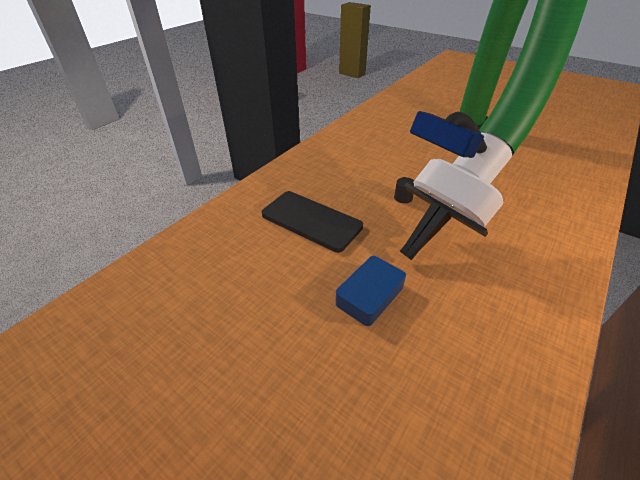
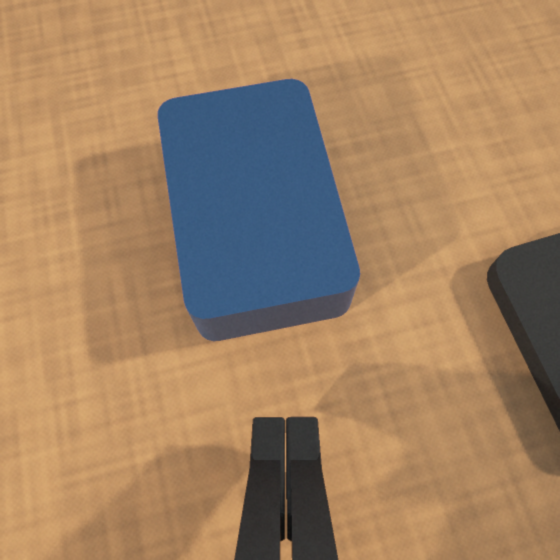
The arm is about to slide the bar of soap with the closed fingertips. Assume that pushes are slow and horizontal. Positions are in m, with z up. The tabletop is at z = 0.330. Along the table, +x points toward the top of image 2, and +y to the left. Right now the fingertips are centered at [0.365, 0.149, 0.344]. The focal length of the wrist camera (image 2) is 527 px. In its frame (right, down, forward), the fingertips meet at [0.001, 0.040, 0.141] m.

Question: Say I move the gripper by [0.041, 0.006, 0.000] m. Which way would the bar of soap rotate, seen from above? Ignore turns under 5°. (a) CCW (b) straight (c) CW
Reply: b
